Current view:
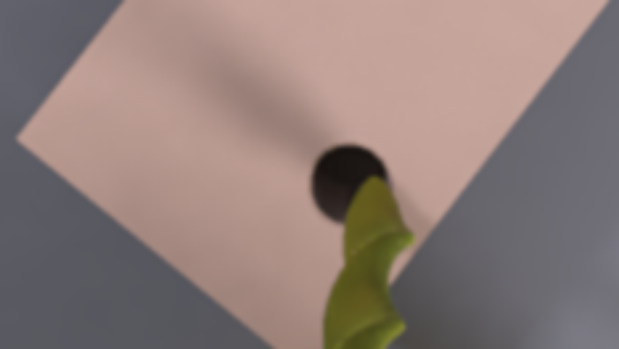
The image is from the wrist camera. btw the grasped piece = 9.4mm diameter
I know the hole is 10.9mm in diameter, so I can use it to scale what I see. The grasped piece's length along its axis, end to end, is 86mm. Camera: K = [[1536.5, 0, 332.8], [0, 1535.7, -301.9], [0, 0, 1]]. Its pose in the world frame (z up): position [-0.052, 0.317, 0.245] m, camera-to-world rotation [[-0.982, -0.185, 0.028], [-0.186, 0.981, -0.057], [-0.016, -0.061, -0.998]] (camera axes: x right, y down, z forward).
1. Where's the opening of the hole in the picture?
(350, 185)

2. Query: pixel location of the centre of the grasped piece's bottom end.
(383, 209)

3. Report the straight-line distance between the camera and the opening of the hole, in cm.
21.9 cm

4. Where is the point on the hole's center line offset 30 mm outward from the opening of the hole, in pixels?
(348, 251)

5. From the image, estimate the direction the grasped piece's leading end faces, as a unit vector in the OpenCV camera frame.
[0.10, -0.07, 0.99]

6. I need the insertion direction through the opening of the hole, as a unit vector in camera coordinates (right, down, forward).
[0.02, 0.06, 1.00]

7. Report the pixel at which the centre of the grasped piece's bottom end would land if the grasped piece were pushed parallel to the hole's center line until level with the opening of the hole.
(383, 204)

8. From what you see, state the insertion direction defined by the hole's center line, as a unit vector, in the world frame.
[0.00, 0.00, -1.00]

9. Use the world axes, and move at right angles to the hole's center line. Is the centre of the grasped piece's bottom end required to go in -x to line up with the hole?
no

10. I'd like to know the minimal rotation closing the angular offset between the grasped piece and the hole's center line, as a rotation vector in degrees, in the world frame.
[9, -3, 0]

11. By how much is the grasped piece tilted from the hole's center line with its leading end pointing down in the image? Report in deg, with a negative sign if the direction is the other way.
-8

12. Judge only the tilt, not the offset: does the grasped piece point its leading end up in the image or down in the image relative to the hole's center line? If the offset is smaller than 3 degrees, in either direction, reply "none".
up

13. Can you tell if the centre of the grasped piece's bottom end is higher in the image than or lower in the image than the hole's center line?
lower

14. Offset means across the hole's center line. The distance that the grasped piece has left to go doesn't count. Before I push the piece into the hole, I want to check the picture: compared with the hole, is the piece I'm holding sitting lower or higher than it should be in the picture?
lower

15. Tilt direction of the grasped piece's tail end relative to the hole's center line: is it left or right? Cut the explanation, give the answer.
left

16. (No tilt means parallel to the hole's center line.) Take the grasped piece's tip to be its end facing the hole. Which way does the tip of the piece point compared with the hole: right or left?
Right
